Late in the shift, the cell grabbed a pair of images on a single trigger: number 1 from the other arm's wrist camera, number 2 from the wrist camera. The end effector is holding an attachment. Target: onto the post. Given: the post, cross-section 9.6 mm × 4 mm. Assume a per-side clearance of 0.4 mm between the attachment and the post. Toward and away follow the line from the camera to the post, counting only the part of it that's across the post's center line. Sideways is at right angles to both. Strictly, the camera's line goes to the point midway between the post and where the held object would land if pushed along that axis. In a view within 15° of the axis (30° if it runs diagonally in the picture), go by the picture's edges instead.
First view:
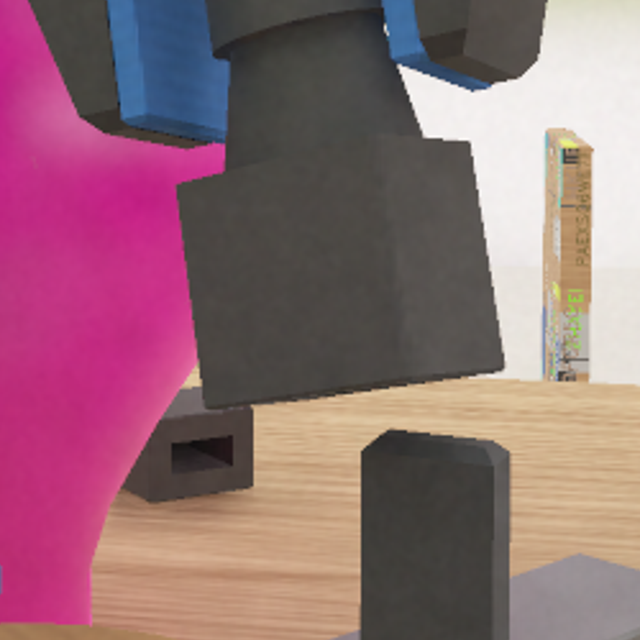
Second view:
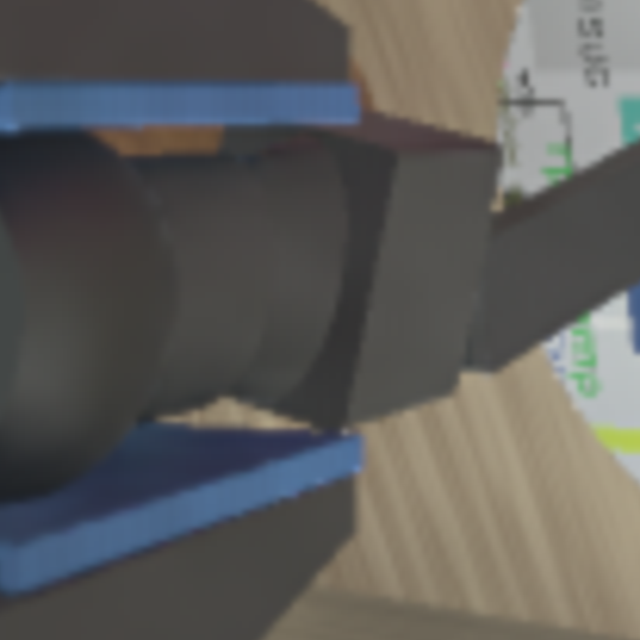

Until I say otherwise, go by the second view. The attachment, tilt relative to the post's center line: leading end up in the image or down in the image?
down
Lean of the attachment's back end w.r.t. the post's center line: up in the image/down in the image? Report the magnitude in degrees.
up, 8°
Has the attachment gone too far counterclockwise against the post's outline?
No
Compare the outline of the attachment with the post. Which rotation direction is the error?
Clockwise
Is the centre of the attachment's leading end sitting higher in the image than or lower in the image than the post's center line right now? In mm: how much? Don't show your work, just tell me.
higher, 6 mm
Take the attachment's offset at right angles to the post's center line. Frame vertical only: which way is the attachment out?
Toward the top
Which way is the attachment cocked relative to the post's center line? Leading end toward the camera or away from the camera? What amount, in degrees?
away, 14°
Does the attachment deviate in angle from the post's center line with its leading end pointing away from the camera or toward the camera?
away
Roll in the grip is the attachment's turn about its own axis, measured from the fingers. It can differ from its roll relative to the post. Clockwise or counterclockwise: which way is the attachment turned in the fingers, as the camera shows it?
clockwise
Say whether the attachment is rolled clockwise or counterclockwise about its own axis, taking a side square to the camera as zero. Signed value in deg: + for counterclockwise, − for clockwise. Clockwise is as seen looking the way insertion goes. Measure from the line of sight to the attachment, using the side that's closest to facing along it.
-22
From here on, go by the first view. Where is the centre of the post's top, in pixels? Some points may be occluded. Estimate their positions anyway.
(436, 437)
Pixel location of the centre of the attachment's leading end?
(354, 391)
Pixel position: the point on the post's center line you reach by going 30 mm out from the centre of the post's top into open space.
(440, 8)
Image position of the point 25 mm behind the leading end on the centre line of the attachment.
(305, 48)
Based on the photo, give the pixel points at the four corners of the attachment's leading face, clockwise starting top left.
(199, 412), (411, 381), (511, 370), (305, 400)
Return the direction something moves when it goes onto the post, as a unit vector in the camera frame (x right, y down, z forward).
[0.00, 1.00, 0.09]
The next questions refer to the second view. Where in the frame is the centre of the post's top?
(453, 314)
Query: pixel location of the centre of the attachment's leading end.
(403, 250)
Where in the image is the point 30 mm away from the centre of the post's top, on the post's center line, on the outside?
(169, 473)
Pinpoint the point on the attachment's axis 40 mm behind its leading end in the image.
(53, 304)
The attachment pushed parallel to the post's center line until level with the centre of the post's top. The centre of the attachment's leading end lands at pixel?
(427, 238)
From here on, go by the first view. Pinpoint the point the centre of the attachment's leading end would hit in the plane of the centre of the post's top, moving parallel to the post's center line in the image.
(353, 433)
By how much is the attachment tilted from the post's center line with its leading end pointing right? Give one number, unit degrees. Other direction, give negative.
9
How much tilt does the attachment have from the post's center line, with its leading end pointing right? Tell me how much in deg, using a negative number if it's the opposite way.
9
